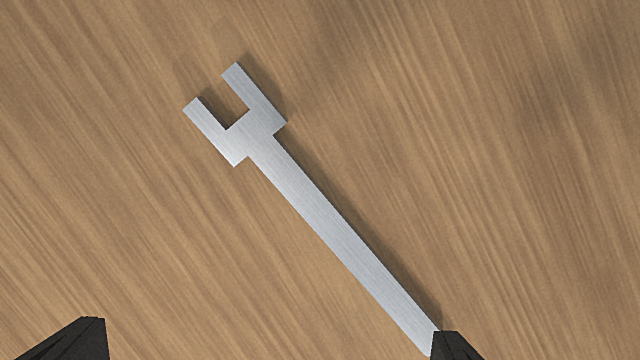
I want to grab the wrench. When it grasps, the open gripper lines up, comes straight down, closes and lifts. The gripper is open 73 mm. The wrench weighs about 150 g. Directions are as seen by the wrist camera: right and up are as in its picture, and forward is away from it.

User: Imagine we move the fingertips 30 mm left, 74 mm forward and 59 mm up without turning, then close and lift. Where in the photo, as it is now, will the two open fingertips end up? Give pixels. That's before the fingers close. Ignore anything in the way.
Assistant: (132, 131) and (307, 138)

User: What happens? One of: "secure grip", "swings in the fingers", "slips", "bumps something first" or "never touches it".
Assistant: secure grip

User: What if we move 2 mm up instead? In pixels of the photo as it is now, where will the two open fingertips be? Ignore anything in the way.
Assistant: (109, 339) and (428, 352)

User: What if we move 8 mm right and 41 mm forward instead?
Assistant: (199, 297) and (418, 305)
